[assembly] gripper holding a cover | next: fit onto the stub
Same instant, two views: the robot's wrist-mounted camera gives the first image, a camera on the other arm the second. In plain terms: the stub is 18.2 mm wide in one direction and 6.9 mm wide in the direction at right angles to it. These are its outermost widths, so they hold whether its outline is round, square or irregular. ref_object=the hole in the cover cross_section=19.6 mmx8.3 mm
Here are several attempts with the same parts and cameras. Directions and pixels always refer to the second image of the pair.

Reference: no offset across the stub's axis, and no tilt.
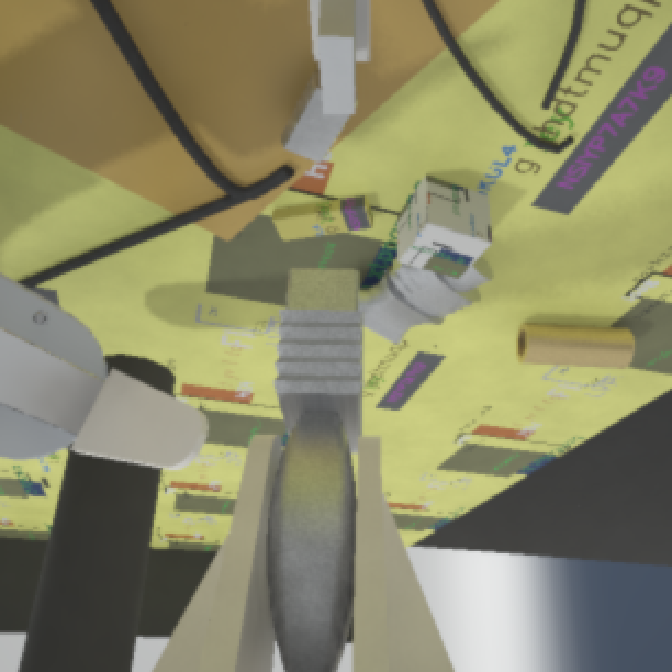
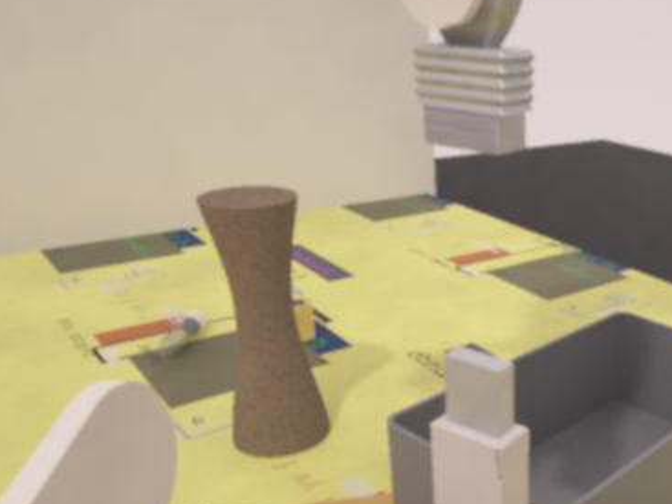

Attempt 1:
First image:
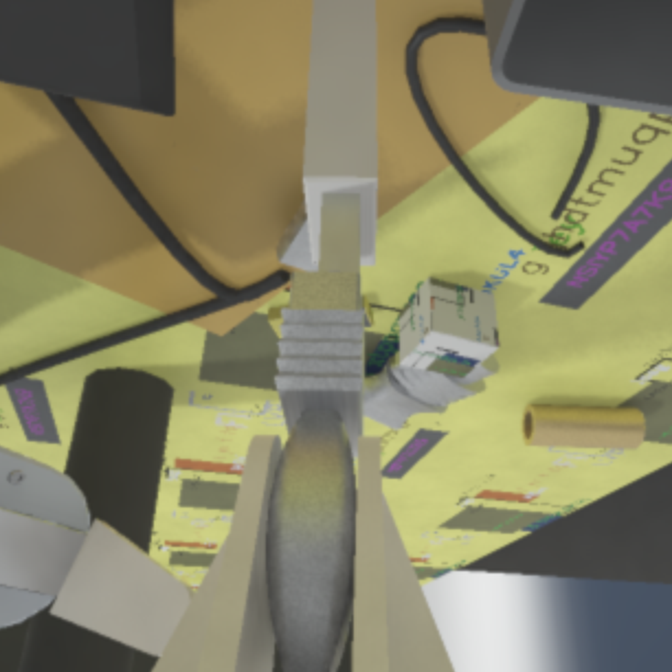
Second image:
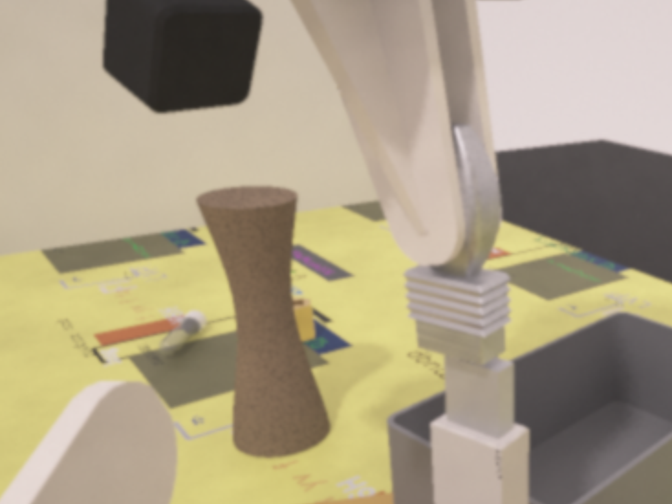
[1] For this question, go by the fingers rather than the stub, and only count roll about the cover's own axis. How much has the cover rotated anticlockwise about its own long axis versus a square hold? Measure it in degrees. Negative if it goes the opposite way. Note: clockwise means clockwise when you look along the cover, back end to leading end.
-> 0
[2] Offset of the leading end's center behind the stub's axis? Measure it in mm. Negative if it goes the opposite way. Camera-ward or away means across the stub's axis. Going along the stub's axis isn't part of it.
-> 1.4
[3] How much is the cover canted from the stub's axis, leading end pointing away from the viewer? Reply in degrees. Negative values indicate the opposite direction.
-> -1
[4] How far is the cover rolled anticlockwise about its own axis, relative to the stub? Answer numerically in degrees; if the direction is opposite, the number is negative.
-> 0
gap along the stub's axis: 2.2 mm

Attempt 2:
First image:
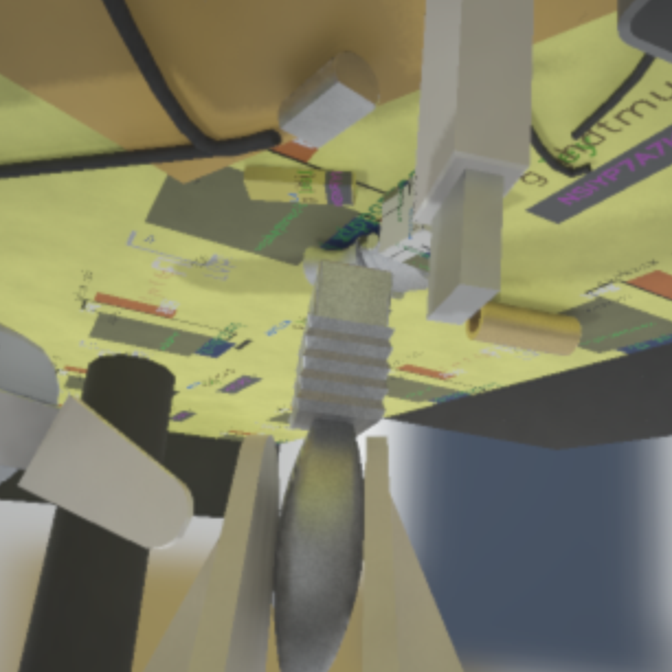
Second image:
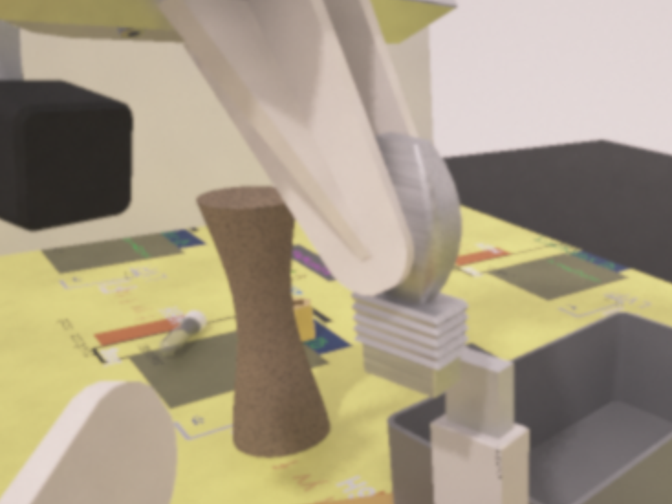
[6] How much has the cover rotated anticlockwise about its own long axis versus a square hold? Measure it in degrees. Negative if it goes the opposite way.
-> -9
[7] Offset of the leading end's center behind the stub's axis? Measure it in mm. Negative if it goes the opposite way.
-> -12.6
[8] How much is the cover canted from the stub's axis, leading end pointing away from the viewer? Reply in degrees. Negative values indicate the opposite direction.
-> 3
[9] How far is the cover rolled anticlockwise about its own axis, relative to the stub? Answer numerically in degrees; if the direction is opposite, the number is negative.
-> 3
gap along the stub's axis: 2.0 mm

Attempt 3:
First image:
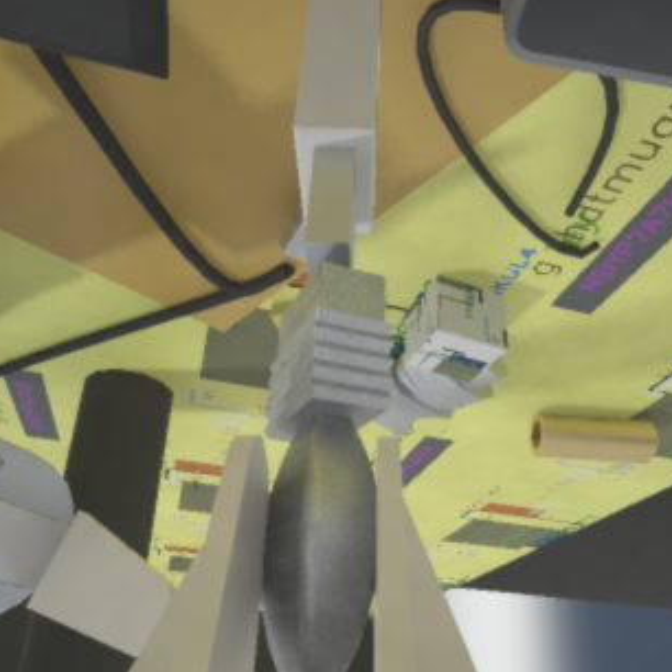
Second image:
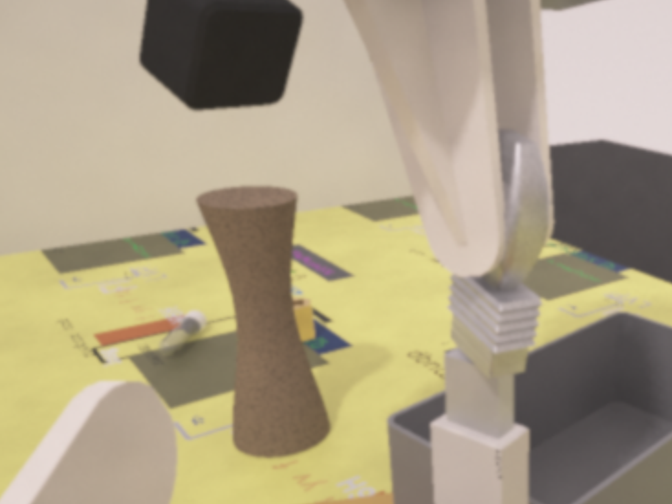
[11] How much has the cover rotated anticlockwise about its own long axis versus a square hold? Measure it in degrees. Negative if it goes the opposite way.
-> -23
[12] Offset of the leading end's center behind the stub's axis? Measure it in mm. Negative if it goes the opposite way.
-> -1.6
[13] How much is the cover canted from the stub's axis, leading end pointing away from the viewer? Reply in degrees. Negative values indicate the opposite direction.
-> 5
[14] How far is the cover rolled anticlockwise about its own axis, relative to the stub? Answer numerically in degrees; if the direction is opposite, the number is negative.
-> -23
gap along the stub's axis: 1.9 mm
